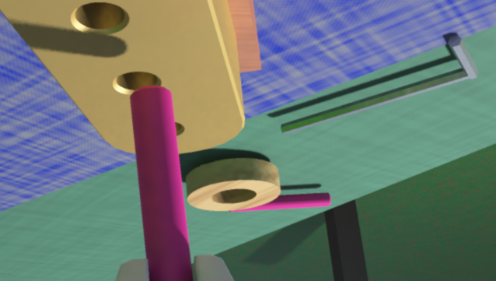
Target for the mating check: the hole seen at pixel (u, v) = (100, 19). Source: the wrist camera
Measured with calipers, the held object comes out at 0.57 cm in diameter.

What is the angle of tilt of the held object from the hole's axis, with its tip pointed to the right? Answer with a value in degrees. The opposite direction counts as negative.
-3
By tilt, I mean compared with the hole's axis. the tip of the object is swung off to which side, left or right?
left
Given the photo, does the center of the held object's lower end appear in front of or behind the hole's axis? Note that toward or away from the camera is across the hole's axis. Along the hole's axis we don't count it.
behind
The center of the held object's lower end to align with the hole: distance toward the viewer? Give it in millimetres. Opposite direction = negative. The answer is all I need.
9
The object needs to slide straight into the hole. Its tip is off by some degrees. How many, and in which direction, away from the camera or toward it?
6 degrees, toward the camera.
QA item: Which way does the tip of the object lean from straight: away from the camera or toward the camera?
The tip leans 6° toward the camera.
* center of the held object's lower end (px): (150, 92)
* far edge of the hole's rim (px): (101, 32)
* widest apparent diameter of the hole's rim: 50 px
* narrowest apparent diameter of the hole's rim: 28 px
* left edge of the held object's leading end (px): (133, 93)
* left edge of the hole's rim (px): (75, 19)
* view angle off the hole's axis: 57°
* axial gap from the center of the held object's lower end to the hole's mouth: 6 mm
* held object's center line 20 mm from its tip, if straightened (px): (159, 233)
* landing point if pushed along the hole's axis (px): (147, 54)
